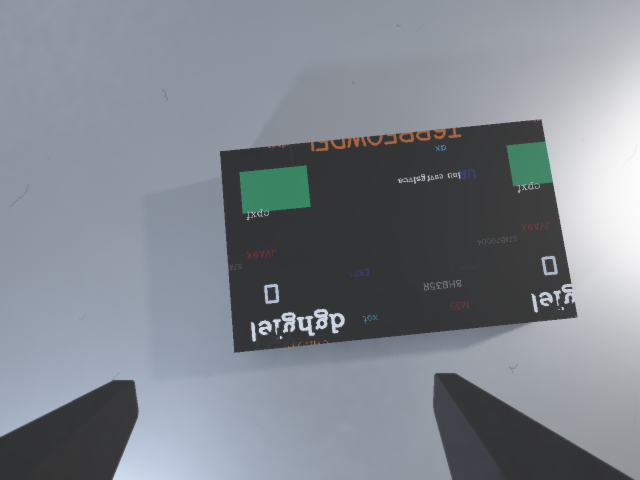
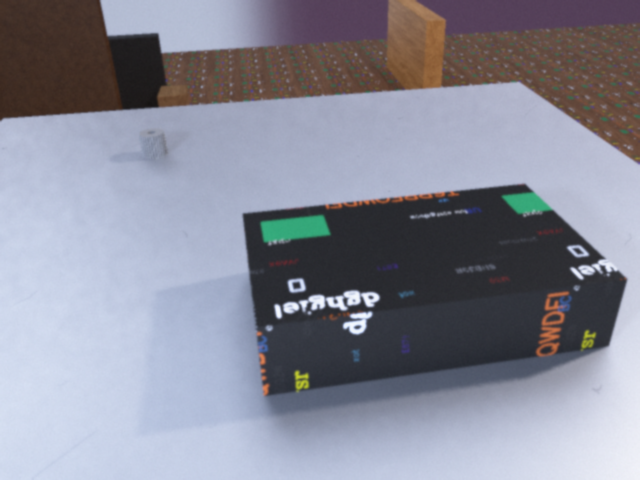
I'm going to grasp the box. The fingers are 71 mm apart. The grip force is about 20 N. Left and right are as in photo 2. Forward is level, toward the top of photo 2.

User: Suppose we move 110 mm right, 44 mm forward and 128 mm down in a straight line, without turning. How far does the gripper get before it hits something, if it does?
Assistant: All the way
